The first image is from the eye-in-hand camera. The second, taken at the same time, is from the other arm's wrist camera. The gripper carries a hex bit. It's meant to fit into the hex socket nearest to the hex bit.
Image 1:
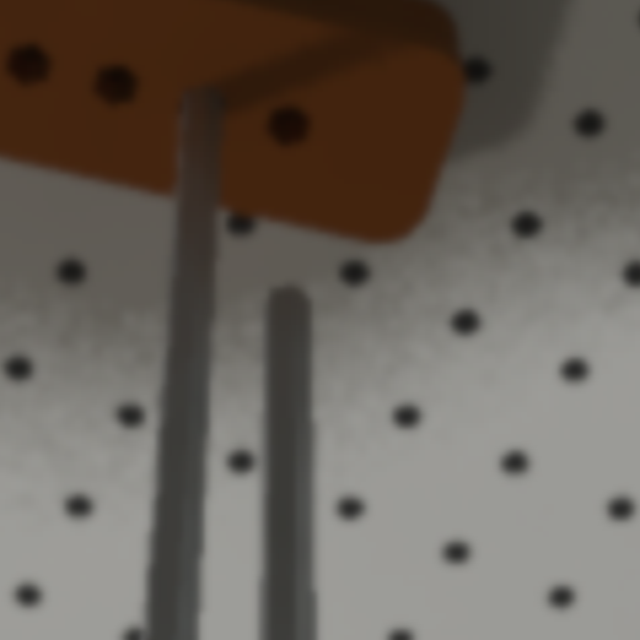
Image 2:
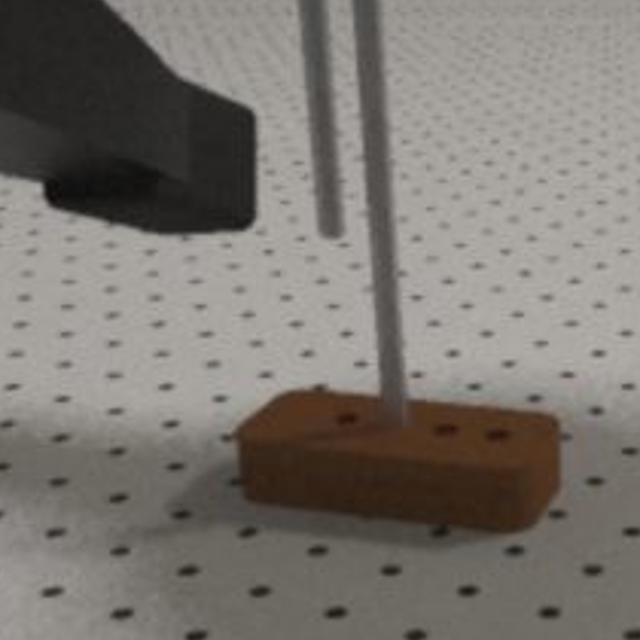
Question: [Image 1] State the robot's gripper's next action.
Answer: It's lined up and straight, so slide it straight in.
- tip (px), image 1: (287, 302)
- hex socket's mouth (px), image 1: (288, 125)
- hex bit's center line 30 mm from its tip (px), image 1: (287, 596)
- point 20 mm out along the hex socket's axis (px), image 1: (289, 268)
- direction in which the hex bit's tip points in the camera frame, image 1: [0.00, -0.38, 0.93]
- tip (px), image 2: (332, 236)
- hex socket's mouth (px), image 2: (346, 419)
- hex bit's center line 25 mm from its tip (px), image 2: (314, 23)
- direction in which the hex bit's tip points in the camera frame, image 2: [0.00, 0.91, 0.41]
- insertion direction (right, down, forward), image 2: [0.00, 0.92, 0.40]
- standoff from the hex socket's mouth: 24.1 mm
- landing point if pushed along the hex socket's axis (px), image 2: (347, 418)
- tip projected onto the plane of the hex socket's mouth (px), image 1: (287, 126)
